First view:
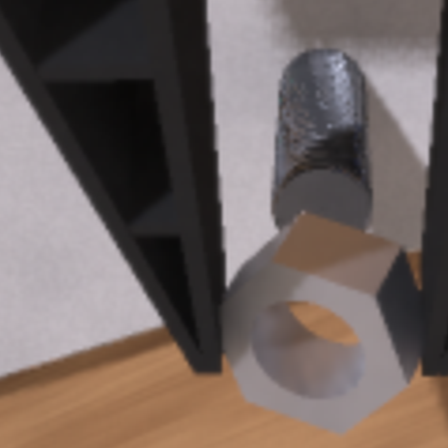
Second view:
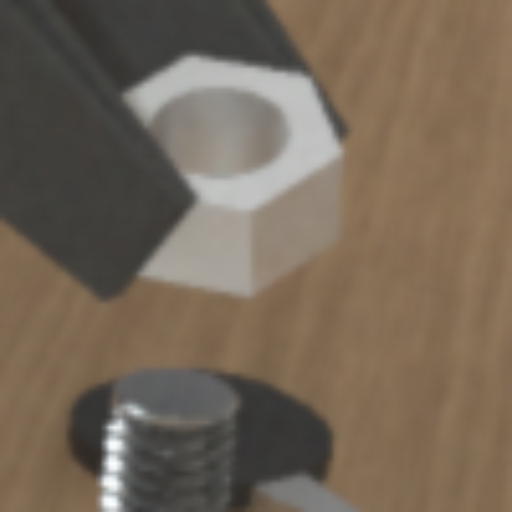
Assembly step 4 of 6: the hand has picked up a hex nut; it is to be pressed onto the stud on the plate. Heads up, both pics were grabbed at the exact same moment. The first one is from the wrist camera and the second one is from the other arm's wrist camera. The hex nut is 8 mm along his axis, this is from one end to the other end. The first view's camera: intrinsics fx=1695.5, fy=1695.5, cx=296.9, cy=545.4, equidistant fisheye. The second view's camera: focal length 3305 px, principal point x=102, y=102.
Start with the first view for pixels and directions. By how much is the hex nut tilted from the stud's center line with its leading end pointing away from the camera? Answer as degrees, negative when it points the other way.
-7

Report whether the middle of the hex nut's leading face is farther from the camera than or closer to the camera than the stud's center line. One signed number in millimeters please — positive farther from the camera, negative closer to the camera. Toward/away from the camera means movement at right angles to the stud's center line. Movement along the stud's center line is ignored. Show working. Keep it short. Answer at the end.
The first view: leading end at x=338, y=296, stud at x=321, y=211
The second view: leading end at x=219, y=219, stud at x=175, y=392
Let g be the gap along the axis, d the offset away from the first view's camera, and s the offset to the right in the first view
s ≈ 1.5 mm
In the first view it looks 7.6 mm out along the axis: 0.44 g + 0.9 d - 0.01 s = 7.6
In the second view it looks 13.2 mm out along the axis: 0.91 g - 0.23 d + 0.36 s = 13.2
Solving: g = 14.3 mm, d = 1.5 mm
=> +1.5

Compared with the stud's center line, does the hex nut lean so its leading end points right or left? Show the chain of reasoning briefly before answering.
Leading end at x=338, y=296
10 mm back along its center line: x=301, y=360
If it were straight, that would be at x=338, y=353
The difference has a component of 37.1 px left
At about 11.74 px/mm, that's 37.1 / 11.74 = 3.2 mm
Its rear end leans asin(3.2 / 10) = 19° that way, so its leading end points right
=> Right

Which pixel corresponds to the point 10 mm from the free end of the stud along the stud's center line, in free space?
x=321, y=259

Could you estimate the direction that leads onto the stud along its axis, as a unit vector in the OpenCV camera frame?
[0.02, -0.61, 0.80]

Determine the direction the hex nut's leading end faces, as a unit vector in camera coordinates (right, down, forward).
[0.33, -0.66, 0.68]

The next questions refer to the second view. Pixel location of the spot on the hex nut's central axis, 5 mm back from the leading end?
x=219, y=168

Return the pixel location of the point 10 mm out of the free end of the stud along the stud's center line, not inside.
x=186, y=272

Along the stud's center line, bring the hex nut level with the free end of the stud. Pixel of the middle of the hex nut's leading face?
x=202, y=392

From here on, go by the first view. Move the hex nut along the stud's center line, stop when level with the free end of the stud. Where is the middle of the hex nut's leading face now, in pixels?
x=337, y=225

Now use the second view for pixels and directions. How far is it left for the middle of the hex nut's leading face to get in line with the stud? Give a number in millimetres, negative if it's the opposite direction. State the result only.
+2.1

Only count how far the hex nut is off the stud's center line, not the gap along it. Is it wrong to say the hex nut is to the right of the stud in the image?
No

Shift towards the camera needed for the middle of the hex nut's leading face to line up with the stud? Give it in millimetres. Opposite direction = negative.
+0.5
